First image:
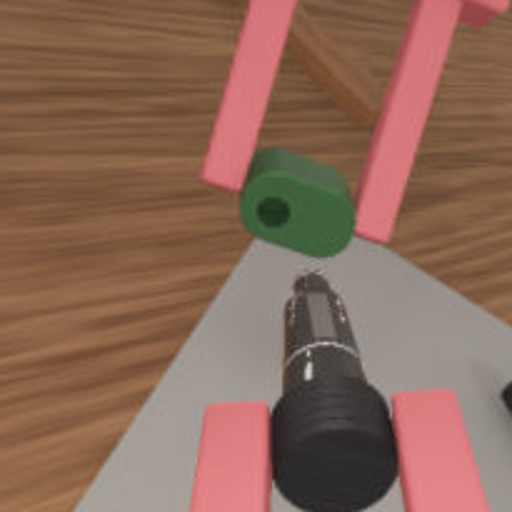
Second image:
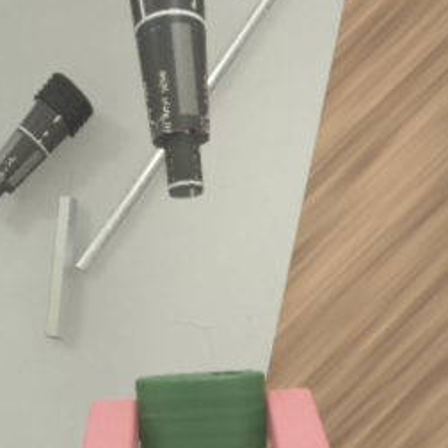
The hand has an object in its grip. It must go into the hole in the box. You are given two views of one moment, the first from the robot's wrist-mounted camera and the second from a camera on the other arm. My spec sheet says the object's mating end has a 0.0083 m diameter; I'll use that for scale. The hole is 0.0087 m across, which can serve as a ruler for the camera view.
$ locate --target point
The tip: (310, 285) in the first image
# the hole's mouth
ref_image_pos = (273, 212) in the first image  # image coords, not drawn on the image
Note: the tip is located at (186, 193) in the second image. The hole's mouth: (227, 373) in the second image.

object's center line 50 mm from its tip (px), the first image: (330, 425)
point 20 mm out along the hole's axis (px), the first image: (274, 244)
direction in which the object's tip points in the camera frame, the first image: [-0.09, -0.65, 0.76]
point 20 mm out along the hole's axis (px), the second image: (222, 290)
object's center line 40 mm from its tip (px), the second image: (168, 11)
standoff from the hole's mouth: 4.23 cm
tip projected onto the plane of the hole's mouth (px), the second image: (197, 375)
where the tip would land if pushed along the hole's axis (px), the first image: (303, 211)
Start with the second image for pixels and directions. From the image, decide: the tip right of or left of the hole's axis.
left
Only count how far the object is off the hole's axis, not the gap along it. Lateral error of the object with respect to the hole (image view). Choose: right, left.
Left
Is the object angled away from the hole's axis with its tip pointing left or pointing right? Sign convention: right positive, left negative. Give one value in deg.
2
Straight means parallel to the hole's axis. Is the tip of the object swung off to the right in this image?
Yes.
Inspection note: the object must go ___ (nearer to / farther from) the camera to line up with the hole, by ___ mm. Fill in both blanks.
Farther from, 3.2 mm
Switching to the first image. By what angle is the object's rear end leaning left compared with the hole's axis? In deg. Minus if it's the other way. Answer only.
-1
